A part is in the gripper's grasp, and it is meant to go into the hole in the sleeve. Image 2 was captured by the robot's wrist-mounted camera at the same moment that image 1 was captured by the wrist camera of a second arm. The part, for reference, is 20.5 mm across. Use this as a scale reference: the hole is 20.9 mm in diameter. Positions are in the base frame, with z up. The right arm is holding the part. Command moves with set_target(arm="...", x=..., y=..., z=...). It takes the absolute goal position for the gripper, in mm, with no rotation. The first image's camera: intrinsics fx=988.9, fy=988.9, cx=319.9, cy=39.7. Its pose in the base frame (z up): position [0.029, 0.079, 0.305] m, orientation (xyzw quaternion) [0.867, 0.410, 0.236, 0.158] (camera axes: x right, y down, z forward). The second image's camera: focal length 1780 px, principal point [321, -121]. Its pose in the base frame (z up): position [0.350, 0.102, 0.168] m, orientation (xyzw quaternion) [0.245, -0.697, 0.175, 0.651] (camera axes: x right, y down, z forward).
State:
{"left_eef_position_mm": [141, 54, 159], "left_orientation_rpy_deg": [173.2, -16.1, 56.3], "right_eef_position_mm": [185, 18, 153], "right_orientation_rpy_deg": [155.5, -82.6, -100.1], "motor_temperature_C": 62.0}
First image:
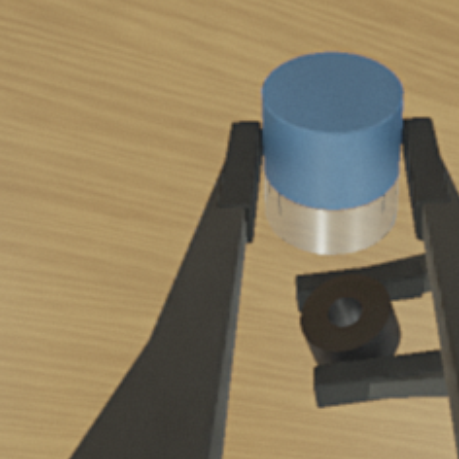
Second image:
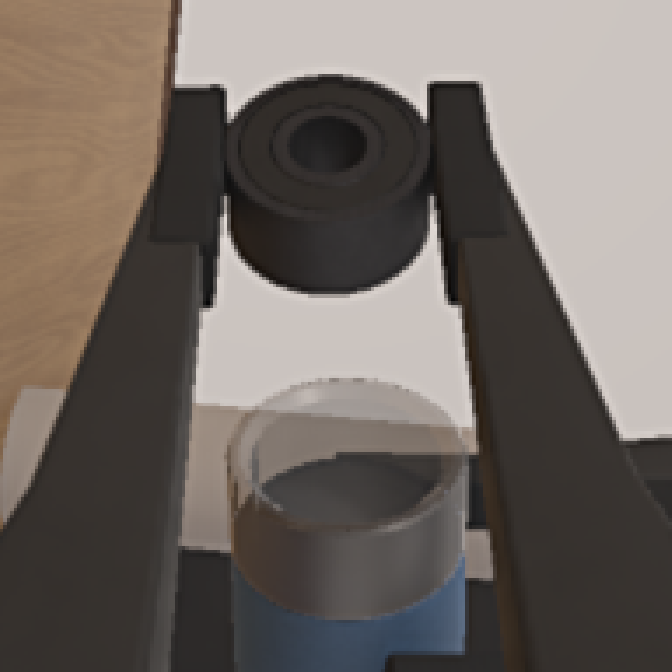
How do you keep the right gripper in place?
set_target(arm="right", x=185, y=18, z=153)
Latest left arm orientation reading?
[173.2, -16.1, 56.3]
